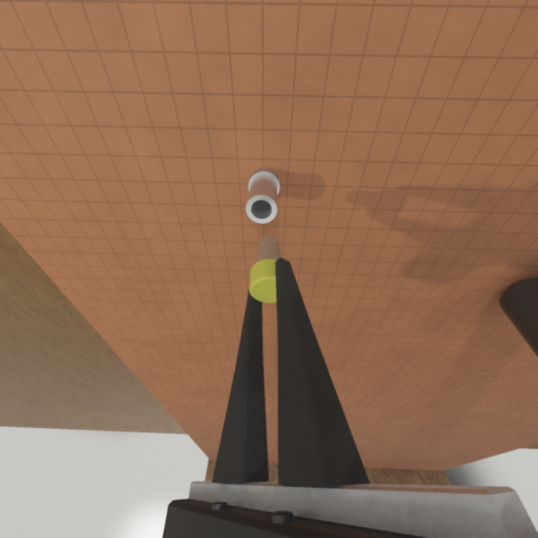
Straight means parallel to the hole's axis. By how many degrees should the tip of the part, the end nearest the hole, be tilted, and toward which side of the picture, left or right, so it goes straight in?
3° to the right

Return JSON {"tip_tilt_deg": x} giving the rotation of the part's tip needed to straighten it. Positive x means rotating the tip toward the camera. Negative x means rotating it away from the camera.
{"tip_tilt_deg": -3}

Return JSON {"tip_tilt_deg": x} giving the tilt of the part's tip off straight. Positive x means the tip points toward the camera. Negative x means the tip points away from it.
{"tip_tilt_deg": 3}

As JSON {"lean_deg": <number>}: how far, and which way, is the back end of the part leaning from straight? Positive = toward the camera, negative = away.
{"lean_deg": -3}

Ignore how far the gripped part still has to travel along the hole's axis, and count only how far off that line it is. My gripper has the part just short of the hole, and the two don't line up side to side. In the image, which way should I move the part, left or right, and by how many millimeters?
Left, 7 mm

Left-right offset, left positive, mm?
-7 mm

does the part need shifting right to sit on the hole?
no

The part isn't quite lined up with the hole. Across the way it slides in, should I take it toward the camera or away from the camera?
toward

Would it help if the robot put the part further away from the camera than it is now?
No

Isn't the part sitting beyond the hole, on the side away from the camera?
Yes
